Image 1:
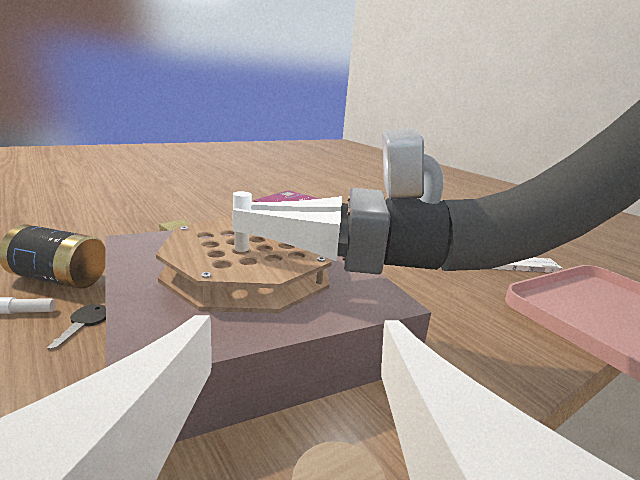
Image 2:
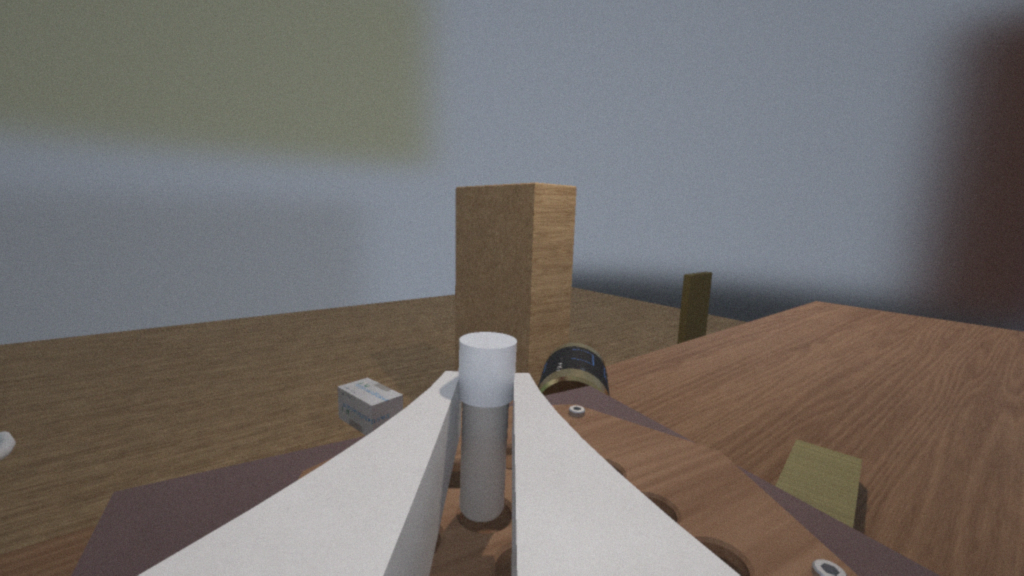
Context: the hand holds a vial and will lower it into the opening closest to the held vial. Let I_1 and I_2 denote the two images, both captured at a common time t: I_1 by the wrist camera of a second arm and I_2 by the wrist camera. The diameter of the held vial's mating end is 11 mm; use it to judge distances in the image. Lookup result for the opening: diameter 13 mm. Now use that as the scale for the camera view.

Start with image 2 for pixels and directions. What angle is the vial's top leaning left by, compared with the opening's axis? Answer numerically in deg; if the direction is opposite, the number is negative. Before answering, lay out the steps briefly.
Tip at [481, 508]
30 mm back along its center line: [486, 394]
If it were straight, that would be at [483, 394]
The difference has a component of 2.5 px right
At about 4.24 px/mm, that's 2.5 / 4.24 = 0.6 mm
Its top leans asin(0.6 / 30) = 1° that way, so its tip points left
=> -1
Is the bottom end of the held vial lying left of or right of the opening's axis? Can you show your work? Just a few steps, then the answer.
Tip at [481, 508], opening at [485, 512]
Gap along the axis ≈ 1.5 mm
Pushed straight in, it lands at [481, 513]
Its miss has a component of 4.4 px left
Scale that way ≈ 4.02 px/mm
Offset = 4.4 / 4.02 = 1.1 mm
=> Left
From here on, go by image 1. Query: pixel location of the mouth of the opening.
[241, 250]
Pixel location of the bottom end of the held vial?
[241, 249]
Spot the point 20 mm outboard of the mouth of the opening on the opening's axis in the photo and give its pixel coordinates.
[241, 225]
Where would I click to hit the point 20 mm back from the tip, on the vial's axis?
[241, 224]
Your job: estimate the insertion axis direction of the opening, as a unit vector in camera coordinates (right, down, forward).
[-0.08, 0.92, 0.37]
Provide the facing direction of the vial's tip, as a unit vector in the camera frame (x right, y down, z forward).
[-0.08, 0.93, 0.36]
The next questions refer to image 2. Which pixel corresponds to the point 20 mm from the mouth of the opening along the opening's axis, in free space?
[487, 438]
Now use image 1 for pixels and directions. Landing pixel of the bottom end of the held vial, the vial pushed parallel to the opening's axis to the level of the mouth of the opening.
[241, 251]
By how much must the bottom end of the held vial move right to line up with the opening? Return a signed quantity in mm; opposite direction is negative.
-0.3
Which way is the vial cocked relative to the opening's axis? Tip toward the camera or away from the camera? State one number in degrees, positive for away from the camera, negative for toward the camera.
-1
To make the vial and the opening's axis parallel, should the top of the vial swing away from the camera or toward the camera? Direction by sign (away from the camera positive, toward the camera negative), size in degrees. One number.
-1
